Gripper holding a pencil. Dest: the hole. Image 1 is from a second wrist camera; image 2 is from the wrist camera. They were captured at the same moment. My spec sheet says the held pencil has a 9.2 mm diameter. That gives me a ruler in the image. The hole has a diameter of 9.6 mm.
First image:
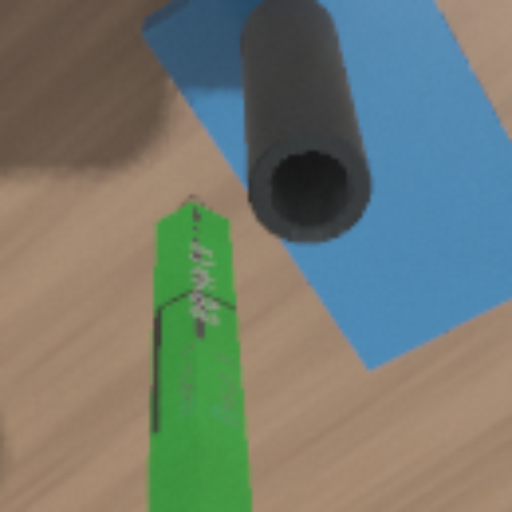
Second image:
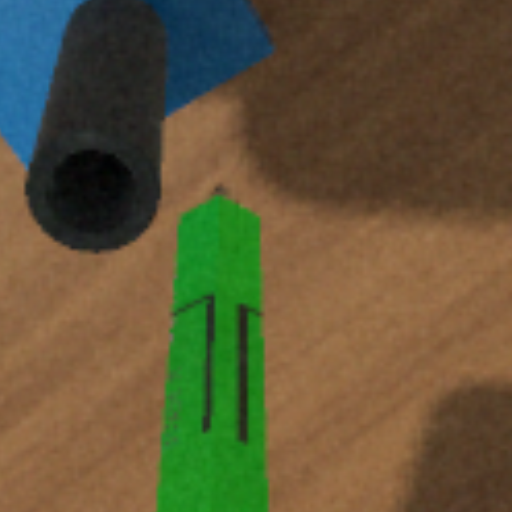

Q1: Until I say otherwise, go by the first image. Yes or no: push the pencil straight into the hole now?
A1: No. Shift the pencil 14 mm right. Then guide it straight in.
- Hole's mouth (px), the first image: [309, 190]
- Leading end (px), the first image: [192, 197]
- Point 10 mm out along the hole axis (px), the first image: [315, 230]
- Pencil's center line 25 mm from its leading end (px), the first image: [194, 302]
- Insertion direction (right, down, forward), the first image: [0.00, -0.53, 0.85]
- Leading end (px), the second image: [220, 188]
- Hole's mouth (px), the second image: [92, 193]
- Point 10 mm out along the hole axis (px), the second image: [86, 233]
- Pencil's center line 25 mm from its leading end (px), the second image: [217, 306]
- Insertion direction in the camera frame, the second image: [0.00, -0.49, 0.87]
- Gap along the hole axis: 0 mm
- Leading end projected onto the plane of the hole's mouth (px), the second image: [220, 187]
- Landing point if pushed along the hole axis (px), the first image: [192, 196]
